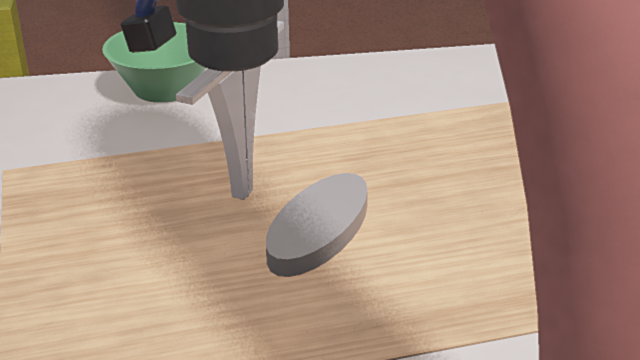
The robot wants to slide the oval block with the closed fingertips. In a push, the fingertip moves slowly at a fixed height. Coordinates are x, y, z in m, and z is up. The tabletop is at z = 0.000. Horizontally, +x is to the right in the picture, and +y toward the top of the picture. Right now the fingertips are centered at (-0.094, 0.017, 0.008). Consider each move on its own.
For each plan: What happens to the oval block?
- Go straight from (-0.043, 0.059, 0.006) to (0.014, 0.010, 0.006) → It slides, and turns clockwise by about 35° (seen from above).
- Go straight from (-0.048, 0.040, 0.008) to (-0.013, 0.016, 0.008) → It slides, and turns clockwise by about 25° (seen from above).
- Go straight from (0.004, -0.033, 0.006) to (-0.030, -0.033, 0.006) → It slides, and turns clockwise by about 10° (seen from above).
